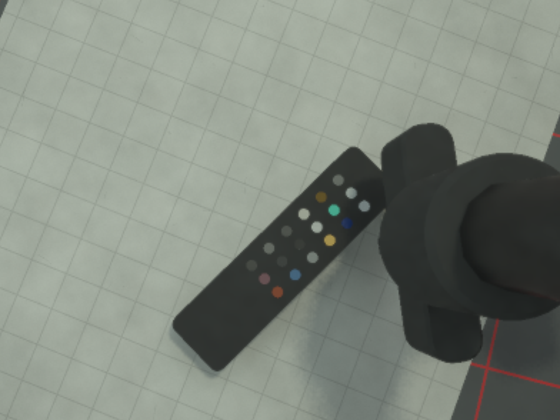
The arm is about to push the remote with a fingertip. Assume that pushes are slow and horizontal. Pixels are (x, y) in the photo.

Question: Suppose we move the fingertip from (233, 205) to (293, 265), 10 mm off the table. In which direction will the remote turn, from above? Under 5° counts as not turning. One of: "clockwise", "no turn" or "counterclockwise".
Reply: no turn
